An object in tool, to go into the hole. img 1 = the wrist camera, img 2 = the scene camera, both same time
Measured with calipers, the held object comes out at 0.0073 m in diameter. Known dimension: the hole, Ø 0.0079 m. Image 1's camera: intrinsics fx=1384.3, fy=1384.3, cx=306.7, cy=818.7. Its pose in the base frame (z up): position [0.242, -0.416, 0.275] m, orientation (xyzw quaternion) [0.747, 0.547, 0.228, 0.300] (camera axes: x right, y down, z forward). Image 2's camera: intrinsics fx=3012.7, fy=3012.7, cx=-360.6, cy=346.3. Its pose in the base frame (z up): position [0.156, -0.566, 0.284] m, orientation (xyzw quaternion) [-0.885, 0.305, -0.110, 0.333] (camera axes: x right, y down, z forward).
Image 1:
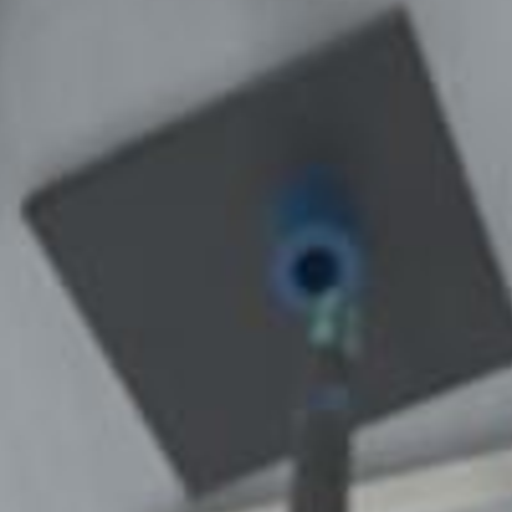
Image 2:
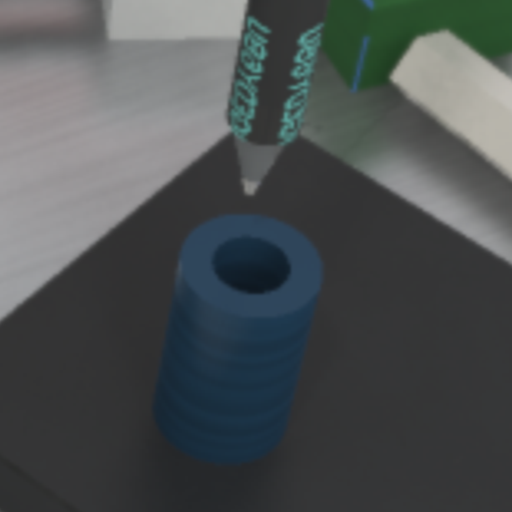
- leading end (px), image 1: (334, 292)
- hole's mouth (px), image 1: (316, 271)
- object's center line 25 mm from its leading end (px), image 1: (329, 361)
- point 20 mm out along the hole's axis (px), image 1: (319, 328)
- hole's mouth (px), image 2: (251, 265)
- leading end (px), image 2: (249, 192)
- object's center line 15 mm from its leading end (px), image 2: (269, 91)
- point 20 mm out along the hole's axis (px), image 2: (281, 124)
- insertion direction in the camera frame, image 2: [0.01, 0.66, 0.75]
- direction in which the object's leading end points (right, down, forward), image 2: [0.03, 0.61, 0.79]
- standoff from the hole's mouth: 8.1 mm
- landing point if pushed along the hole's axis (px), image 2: (237, 248)
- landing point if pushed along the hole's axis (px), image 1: (333, 270)
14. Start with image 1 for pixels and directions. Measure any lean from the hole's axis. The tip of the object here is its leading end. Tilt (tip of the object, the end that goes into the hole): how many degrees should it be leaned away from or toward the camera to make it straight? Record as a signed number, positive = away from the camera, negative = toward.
-3°
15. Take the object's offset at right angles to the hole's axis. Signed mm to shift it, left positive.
2.6 mm
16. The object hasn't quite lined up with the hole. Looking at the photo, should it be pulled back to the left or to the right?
It should be pulled back to the left.
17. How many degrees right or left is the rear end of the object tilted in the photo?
3° left.
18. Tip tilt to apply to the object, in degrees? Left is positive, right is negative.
+3°
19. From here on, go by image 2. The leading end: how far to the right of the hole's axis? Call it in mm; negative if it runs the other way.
-1.7
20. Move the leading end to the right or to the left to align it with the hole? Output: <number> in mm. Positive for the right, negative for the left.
+1.7
